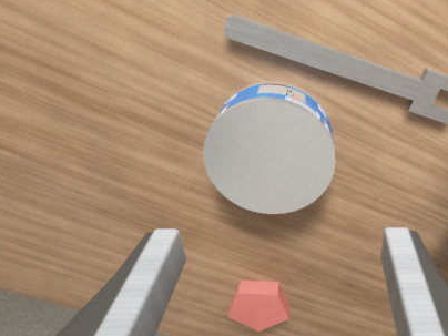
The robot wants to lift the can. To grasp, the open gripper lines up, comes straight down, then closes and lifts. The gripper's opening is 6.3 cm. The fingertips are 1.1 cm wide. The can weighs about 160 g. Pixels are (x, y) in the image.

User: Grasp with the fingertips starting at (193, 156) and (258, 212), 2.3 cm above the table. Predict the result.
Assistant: A finger catches its edge, and pushes it aside.
